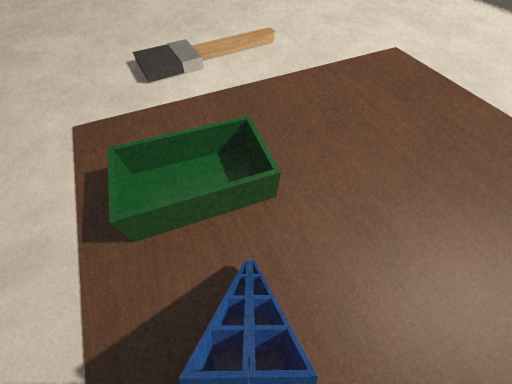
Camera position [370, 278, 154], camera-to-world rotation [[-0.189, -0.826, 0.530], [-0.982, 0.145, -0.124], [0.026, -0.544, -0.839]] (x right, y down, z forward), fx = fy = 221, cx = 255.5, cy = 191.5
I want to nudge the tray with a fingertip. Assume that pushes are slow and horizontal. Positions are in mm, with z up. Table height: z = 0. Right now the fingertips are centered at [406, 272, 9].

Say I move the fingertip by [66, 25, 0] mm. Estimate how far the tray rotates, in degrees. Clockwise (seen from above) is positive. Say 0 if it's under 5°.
0
